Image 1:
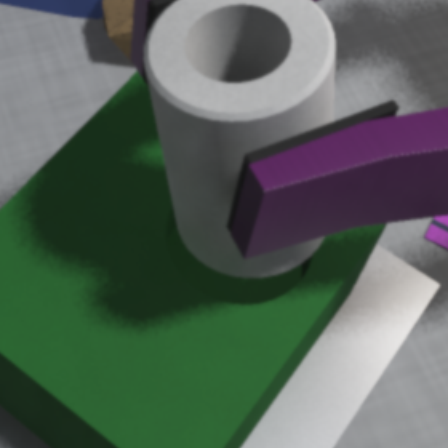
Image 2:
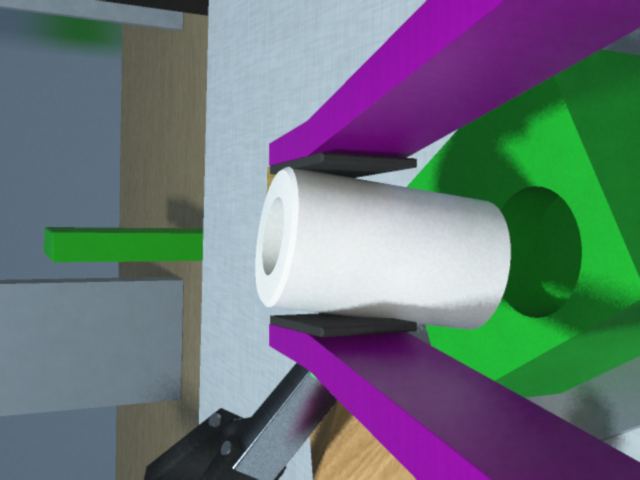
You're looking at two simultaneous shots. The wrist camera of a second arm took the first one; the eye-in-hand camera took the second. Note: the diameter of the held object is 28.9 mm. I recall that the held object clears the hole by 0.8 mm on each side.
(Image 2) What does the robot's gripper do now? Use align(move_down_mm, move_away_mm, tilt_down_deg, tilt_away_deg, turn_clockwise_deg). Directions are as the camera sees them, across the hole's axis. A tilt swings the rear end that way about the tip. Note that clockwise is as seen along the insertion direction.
align(-2.8, -1.1, 8, -7, 0)
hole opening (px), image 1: (239, 235)
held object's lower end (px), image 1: (252, 210)
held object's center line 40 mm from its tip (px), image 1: (240, 71)
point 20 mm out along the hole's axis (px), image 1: (252, 185)
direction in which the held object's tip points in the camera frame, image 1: [0.16, 0.61, 0.78]
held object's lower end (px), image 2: (473, 264)
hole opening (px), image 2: (532, 251)
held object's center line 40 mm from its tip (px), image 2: (303, 240)
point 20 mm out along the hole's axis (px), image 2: (461, 252)
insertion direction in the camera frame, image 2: [0.90, 0.00, 0.43]
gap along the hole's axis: 15.9 mm
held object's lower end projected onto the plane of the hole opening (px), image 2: (529, 264)
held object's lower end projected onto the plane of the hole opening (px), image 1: (241, 248)
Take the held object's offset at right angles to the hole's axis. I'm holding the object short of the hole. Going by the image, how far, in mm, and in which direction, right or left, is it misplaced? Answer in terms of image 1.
1.1 mm, right
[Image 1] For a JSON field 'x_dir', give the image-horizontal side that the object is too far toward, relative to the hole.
right
